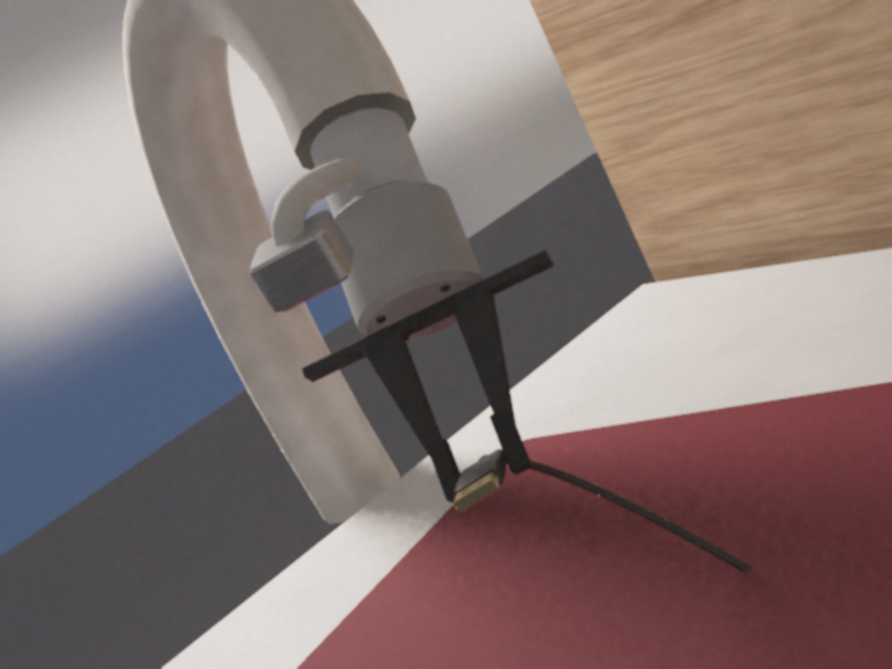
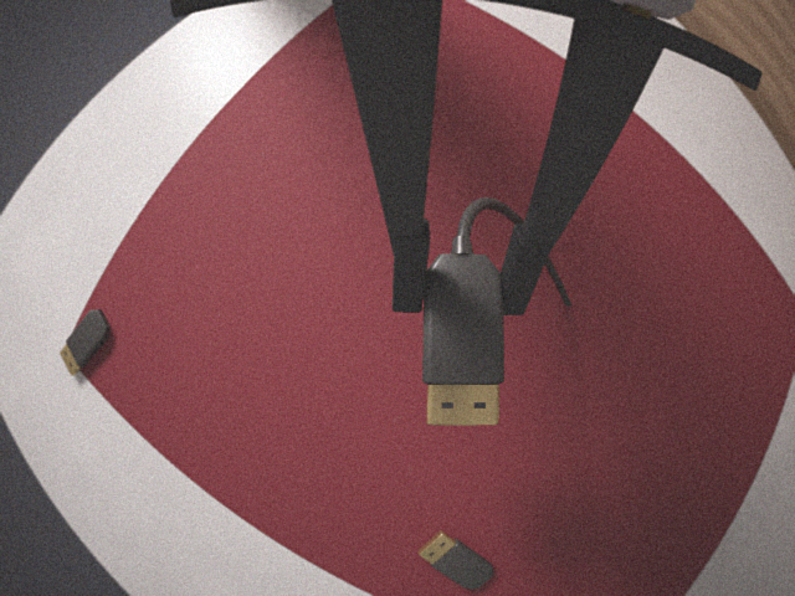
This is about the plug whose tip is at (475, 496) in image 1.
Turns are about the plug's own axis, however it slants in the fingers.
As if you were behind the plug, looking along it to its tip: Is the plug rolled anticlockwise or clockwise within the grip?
clockwise
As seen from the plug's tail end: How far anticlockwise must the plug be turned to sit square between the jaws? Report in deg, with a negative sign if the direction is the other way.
+6.8
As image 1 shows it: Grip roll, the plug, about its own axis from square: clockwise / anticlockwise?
anticlockwise
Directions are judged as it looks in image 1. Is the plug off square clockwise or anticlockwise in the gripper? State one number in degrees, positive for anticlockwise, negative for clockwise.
+6.8
